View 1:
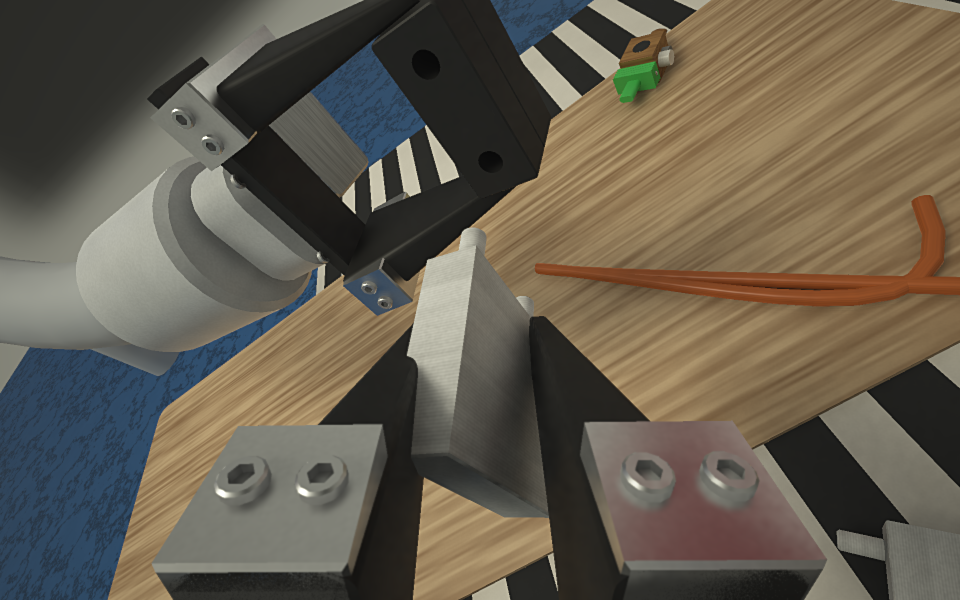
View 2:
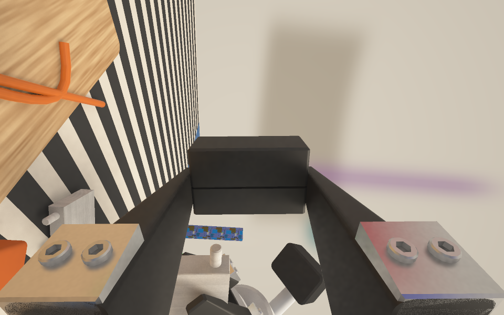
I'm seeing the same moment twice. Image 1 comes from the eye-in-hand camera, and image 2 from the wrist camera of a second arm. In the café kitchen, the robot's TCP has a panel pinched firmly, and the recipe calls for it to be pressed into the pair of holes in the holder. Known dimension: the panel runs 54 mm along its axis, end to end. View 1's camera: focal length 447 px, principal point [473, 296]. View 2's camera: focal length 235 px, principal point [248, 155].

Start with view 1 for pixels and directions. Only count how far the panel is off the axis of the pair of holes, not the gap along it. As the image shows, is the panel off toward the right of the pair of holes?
Yes
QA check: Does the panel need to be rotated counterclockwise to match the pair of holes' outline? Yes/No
Yes
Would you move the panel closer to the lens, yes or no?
Yes
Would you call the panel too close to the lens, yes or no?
No
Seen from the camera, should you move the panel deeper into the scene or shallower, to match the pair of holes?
Shallower
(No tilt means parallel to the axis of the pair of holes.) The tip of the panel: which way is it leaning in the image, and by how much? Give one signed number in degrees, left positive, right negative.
7°
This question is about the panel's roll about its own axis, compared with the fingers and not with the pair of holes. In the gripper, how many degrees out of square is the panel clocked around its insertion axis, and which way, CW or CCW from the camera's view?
28° CCW
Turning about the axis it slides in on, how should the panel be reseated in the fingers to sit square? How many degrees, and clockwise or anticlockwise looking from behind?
28 degrees clockwise
